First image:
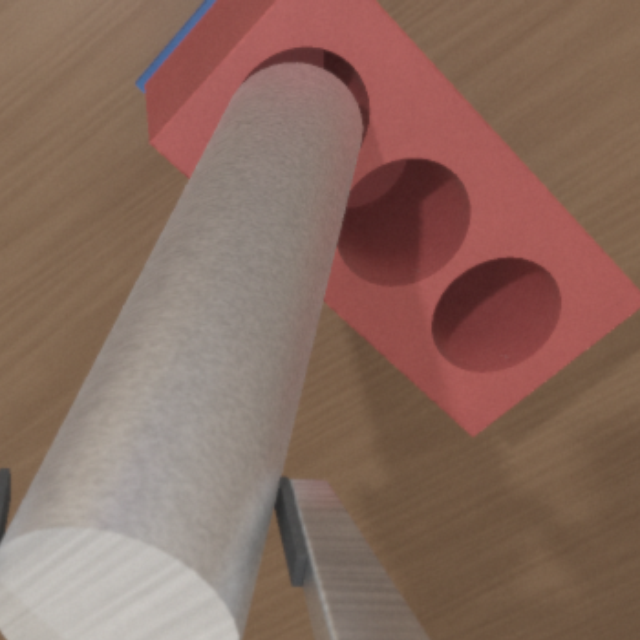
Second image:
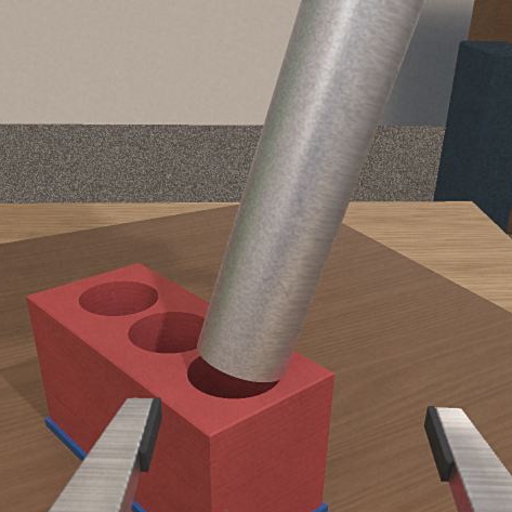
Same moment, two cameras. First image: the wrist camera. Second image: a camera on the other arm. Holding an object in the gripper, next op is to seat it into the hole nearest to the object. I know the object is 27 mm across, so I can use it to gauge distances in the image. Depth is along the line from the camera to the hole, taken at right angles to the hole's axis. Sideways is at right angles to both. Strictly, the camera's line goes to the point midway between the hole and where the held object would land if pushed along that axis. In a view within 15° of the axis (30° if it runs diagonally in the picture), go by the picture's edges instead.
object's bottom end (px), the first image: [291, 133]
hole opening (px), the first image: [298, 121]
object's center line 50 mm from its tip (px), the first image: [243, 259]
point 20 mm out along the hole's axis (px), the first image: [315, 149]
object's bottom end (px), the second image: [241, 358]
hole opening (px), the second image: [234, 371]
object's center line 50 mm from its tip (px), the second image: [298, 190]
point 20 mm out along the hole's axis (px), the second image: [234, 311]
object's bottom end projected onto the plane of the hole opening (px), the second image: [241, 370]
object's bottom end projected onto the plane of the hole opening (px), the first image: [288, 127]
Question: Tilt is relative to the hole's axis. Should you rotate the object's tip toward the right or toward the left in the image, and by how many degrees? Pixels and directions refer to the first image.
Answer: Toward the left, 17.8°
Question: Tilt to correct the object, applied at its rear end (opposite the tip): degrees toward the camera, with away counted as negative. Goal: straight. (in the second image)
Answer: 6.1°
